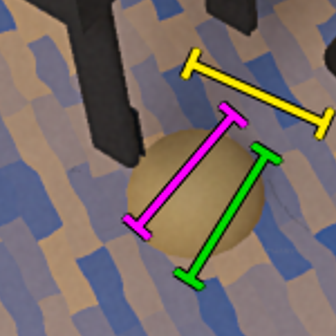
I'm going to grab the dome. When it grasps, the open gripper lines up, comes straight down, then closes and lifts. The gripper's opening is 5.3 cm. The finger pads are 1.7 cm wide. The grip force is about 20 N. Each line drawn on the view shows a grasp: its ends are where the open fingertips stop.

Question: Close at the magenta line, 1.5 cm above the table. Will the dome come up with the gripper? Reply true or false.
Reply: false
